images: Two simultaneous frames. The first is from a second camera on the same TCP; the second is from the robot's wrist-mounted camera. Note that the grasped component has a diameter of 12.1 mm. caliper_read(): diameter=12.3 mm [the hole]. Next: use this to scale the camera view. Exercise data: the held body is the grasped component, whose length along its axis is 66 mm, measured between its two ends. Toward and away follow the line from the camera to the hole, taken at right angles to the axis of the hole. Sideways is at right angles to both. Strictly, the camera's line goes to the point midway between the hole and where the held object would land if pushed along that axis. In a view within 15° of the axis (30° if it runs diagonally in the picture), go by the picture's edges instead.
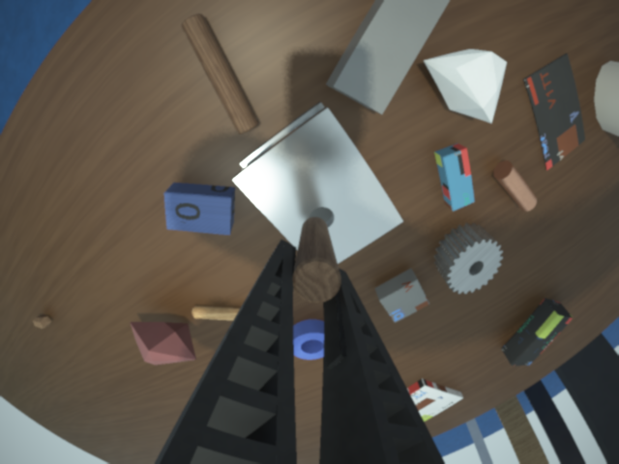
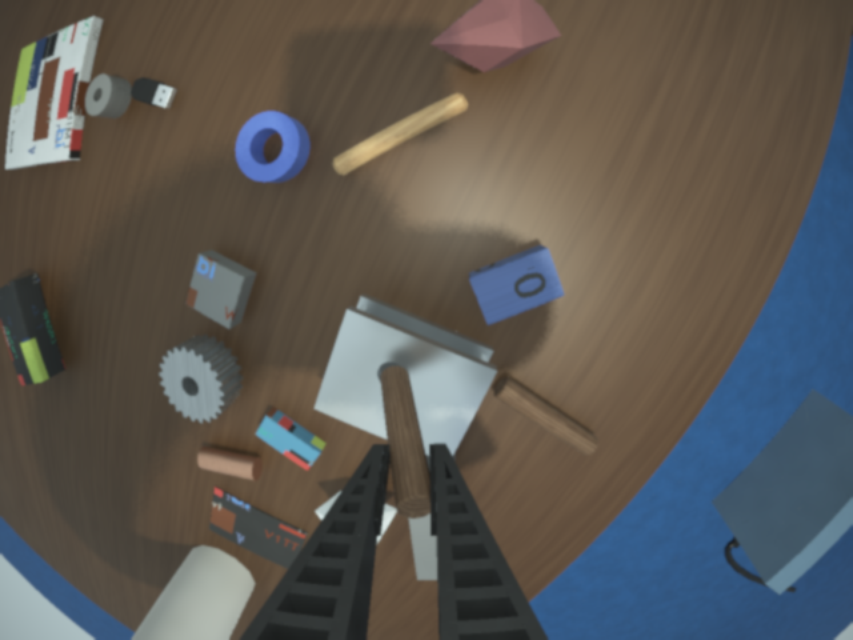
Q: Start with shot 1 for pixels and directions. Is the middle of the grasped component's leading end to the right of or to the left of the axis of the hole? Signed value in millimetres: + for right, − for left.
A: -4.4

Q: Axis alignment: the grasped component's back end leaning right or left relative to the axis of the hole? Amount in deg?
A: 1° left

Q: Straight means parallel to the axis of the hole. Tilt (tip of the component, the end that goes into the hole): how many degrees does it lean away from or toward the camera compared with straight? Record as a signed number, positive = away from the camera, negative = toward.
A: 19°

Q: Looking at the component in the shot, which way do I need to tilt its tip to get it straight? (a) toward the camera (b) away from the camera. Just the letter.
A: a
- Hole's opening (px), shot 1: [321, 218]
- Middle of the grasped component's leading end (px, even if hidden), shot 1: [314, 229]
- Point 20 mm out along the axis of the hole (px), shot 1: [327, 239]
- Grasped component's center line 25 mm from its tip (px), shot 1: [315, 242]
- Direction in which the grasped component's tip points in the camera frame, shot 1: [0.01, -0.20, 0.98]
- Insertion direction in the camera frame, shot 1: [-0.08, -0.50, 0.86]
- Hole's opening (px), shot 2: [390, 374]
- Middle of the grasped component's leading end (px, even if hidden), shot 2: [394, 376]
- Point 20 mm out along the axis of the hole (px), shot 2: [382, 395]
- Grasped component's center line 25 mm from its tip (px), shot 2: [401, 416]
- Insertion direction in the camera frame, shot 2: [0.09, -0.28, 0.96]
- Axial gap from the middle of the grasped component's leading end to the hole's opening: 8.7 mm
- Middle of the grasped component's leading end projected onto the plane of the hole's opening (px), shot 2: [397, 368]
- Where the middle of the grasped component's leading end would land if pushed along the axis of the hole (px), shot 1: [313, 220]
